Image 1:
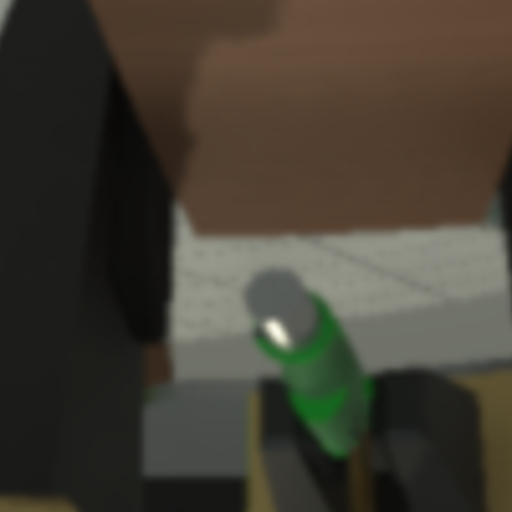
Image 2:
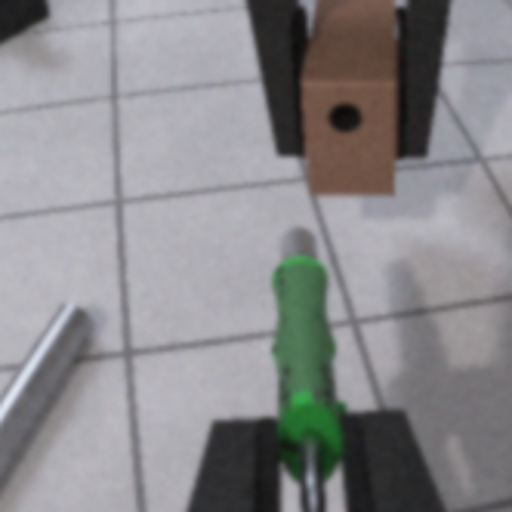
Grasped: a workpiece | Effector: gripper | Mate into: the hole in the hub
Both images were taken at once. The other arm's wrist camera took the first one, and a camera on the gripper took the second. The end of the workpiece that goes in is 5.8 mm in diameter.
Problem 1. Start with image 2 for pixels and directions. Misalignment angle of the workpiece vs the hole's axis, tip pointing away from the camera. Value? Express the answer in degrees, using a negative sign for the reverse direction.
9

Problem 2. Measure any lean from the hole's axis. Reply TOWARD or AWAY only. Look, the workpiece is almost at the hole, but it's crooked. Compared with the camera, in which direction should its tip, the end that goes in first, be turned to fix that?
TOWARD

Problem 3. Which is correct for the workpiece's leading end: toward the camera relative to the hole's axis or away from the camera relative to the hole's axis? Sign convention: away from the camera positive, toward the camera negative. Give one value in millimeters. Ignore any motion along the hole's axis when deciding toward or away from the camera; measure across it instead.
-2.7

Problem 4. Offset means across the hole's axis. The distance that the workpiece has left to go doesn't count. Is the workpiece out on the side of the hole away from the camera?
No

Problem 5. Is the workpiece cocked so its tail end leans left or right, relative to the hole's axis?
Right
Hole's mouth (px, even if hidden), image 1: (321, 125)
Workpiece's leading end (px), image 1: (274, 294)
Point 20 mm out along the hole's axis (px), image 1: (326, 202)
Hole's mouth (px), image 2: (345, 118)
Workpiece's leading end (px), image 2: (297, 242)
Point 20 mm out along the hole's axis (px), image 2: (340, 179)
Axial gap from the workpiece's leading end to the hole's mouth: 40.8 mm
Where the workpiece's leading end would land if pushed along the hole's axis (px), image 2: (317, 103)
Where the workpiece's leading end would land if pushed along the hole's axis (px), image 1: (240, 175)
